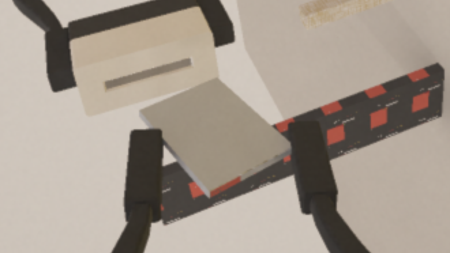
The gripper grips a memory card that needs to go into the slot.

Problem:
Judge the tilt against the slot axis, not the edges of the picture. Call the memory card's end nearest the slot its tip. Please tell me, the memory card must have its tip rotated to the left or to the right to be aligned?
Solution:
To the right.
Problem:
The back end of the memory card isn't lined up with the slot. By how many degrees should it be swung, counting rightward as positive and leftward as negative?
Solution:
-19°
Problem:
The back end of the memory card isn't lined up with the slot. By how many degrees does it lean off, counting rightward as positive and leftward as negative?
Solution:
+19°
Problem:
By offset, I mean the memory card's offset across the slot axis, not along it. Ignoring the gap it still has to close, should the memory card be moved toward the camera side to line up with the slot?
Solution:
No
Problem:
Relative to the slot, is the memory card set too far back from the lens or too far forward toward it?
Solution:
Too far forward toward the lens, 0.9 mm.
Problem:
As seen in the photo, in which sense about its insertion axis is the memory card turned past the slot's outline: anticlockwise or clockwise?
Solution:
clockwise
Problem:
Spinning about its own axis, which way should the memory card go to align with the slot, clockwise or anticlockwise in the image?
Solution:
It should go anticlockwise.
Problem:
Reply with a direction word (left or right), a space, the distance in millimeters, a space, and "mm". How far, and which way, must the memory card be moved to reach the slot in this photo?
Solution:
left 5.9 mm
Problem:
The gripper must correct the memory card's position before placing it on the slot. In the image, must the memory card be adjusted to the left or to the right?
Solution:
To the left
